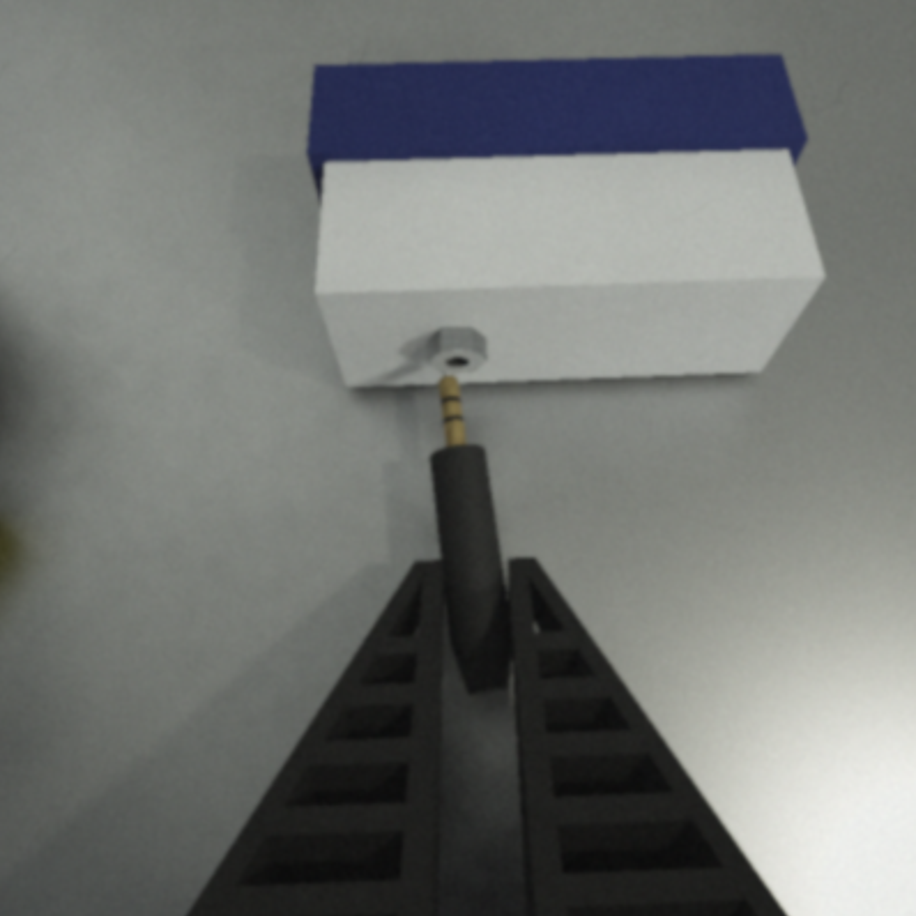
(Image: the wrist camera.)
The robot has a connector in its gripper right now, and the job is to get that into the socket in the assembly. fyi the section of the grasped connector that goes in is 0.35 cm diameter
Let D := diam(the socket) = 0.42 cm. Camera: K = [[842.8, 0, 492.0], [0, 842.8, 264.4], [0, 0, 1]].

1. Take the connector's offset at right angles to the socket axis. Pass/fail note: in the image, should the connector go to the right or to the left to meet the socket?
To the right
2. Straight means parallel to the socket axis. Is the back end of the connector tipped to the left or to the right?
right
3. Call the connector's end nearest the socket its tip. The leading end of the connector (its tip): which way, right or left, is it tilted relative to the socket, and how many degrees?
Left, 6°
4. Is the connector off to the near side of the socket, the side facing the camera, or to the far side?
far
